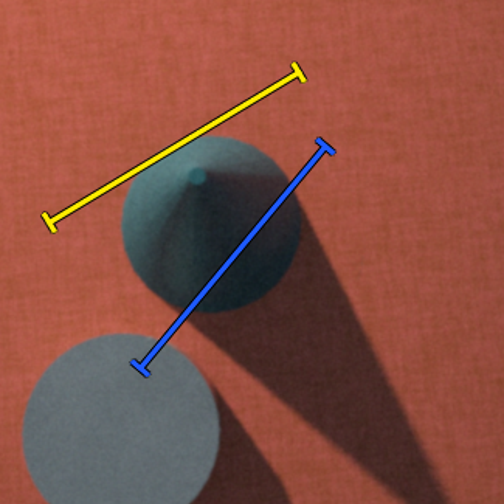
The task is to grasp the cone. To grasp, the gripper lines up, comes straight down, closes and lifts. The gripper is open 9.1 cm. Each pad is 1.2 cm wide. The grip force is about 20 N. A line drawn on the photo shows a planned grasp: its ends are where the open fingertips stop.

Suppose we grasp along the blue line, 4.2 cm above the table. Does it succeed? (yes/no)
no
